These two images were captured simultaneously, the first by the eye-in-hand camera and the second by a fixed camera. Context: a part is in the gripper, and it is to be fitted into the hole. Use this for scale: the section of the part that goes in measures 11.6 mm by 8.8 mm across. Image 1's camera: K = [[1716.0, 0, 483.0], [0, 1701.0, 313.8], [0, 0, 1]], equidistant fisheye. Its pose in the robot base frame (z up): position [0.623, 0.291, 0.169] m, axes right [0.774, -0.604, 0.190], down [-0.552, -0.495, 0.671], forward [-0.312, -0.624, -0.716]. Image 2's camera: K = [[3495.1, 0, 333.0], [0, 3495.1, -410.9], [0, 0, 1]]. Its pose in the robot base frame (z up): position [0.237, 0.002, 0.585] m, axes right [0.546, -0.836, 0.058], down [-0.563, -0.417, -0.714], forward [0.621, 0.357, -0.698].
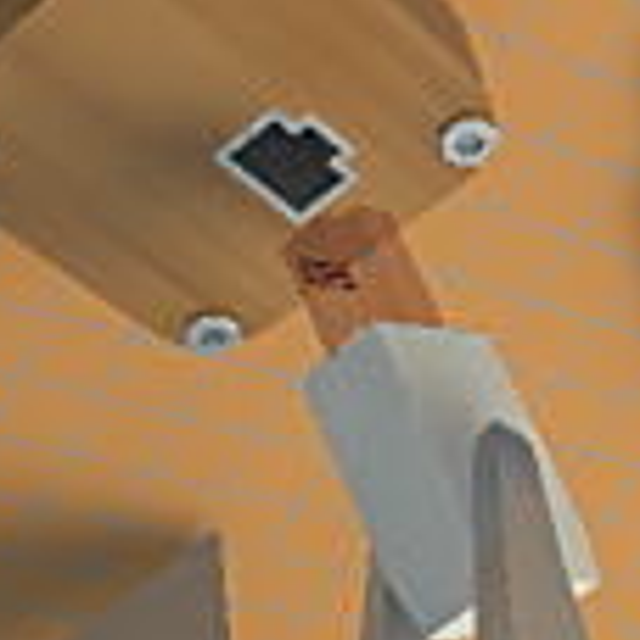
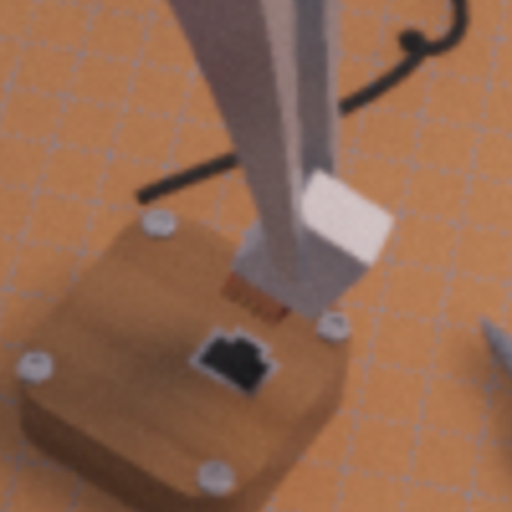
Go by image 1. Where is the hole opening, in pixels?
(287, 167)

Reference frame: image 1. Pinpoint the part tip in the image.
(338, 237)

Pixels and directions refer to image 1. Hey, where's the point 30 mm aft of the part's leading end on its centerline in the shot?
(453, 482)

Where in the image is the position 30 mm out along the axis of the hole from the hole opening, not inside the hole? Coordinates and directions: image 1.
(318, 349)

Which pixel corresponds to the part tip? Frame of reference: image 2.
(253, 297)

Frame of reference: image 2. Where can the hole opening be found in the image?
(234, 363)

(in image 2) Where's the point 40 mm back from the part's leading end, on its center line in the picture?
(334, 225)

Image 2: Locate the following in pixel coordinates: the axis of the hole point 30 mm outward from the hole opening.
(240, 272)

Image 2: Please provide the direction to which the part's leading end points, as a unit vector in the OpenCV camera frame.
[-0.38, 0.48, 0.79]

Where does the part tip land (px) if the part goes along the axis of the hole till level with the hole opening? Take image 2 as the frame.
(249, 346)

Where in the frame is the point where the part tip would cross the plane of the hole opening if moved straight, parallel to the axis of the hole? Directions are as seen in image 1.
(319, 144)

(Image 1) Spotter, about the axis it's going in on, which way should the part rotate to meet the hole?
Clockwise

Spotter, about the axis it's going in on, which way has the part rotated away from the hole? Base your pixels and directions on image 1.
Counterclockwise

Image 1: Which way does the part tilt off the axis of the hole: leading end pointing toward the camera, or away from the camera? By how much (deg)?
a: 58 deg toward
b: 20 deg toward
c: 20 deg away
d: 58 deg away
b

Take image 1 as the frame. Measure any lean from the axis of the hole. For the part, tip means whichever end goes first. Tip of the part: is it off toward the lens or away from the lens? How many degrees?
Toward the lens, 20°

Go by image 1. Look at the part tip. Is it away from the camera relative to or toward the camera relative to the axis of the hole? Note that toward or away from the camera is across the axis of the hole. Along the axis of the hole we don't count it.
toward

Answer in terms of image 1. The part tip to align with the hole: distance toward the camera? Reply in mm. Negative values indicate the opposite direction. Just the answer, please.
-2.5

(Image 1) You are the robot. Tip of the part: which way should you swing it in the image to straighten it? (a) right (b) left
a

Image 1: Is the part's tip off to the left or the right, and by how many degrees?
The left, 12°

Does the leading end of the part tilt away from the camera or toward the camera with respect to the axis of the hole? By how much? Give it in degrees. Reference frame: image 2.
away, 13 deg

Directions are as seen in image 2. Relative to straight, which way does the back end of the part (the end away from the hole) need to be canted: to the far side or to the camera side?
Far side
